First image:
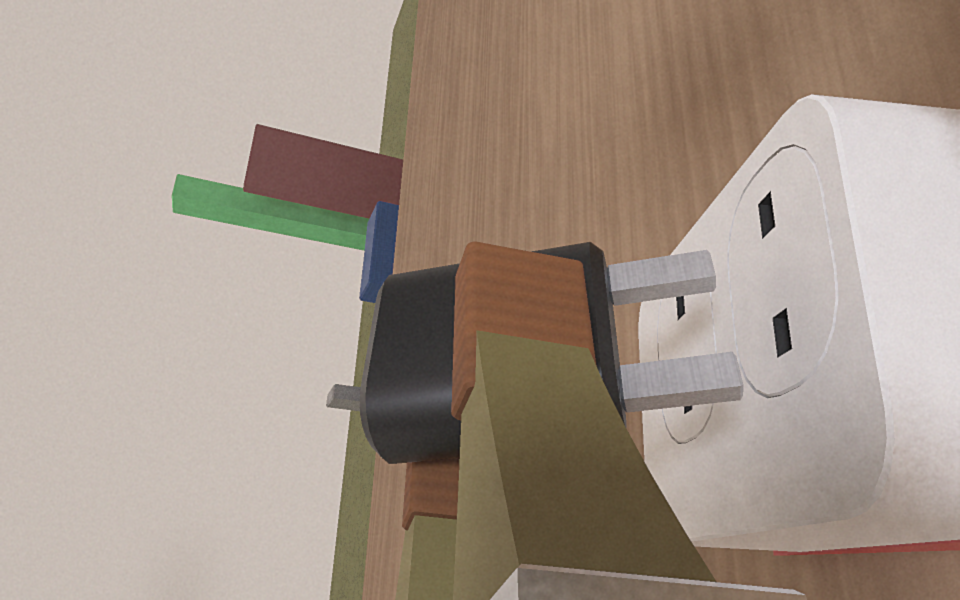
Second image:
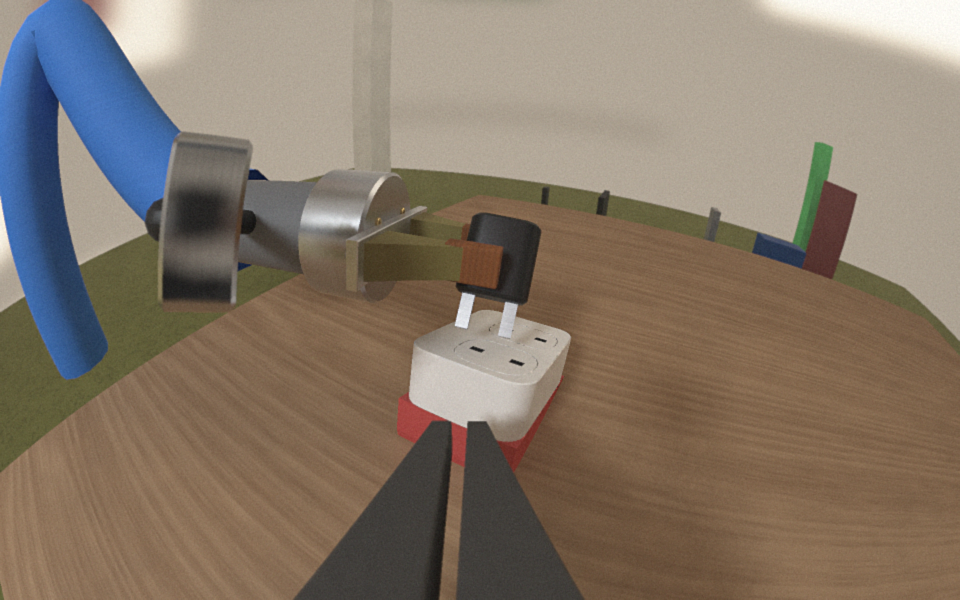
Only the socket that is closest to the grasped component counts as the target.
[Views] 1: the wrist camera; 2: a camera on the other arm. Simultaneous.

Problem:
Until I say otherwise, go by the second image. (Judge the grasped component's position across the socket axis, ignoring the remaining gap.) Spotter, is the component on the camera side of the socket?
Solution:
No
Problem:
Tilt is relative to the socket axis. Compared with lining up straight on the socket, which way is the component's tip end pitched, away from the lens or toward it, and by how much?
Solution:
Toward the lens, 21°
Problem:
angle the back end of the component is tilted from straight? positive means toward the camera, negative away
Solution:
-21°
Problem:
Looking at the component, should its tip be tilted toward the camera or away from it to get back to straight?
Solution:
away
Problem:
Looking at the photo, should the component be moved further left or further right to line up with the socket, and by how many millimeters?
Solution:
Further right, 8.9 mm
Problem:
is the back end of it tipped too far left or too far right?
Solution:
right
